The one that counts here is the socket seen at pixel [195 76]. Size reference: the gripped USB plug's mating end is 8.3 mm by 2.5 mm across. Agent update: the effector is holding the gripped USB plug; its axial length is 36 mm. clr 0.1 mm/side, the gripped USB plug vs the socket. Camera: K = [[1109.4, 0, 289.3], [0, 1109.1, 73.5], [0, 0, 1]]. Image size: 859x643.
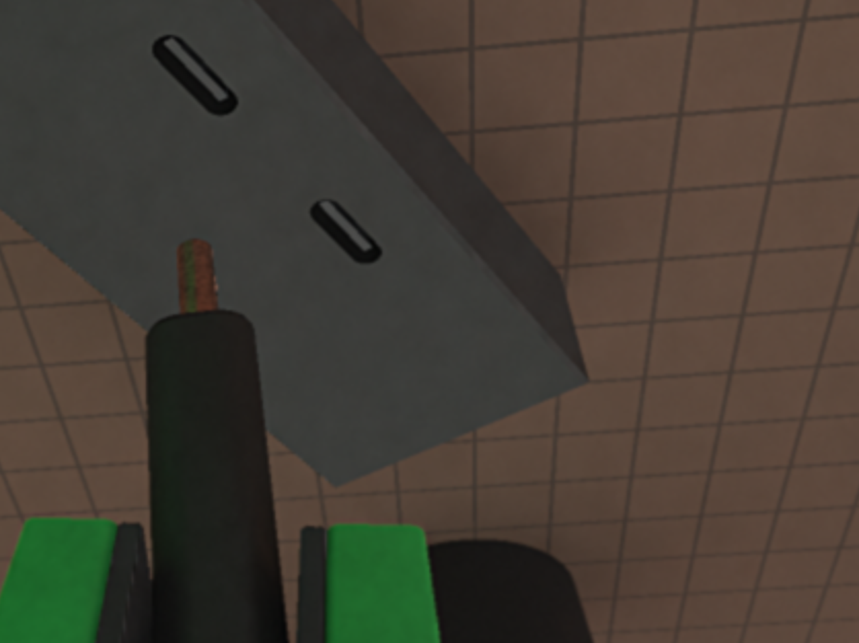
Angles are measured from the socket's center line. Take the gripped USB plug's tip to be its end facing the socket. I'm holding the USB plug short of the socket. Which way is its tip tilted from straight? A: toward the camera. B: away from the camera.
A

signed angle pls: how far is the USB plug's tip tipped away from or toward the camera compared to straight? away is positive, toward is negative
-7.8°

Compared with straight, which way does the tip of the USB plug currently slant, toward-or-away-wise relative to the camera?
Toward the camera

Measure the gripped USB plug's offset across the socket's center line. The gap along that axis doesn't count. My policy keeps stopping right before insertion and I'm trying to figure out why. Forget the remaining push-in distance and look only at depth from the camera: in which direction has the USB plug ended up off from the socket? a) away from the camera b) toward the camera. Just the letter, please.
a

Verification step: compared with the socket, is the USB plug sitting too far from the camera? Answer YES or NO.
YES

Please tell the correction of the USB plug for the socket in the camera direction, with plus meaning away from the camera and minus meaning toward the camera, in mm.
-9.8 mm

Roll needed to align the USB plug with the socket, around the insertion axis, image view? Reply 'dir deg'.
ccw 34.2

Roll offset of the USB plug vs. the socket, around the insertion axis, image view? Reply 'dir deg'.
cw 34.2

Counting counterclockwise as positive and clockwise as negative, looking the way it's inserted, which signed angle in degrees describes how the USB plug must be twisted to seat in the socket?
34.2°

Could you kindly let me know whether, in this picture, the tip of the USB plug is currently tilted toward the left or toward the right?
The tip is tilted toward the left.

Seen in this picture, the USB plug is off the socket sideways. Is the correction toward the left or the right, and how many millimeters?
Toward the left, 1.4 mm

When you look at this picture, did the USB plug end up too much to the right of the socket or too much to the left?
right
